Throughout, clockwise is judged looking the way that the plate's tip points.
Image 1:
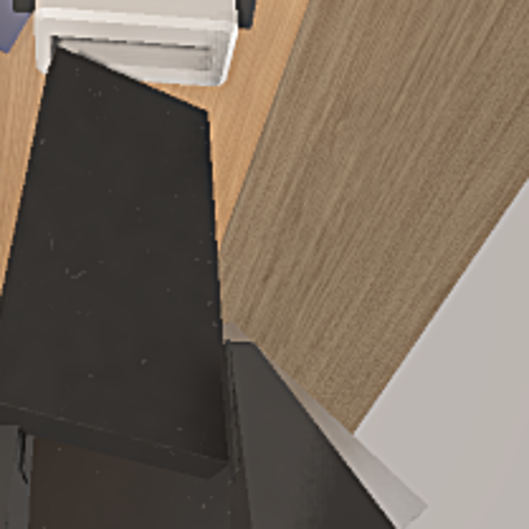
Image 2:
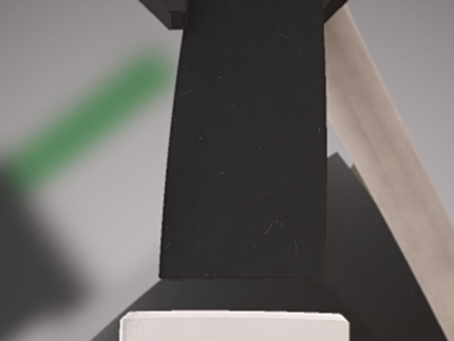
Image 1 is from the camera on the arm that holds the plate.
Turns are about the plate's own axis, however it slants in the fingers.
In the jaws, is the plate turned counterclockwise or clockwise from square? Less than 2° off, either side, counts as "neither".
clockwise
